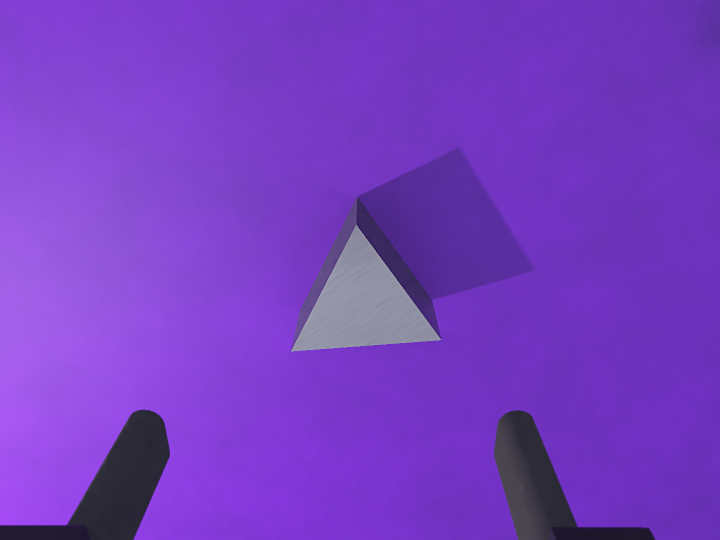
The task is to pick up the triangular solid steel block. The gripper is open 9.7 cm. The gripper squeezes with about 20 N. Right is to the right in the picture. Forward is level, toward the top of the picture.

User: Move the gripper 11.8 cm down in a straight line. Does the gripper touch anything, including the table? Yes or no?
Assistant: No
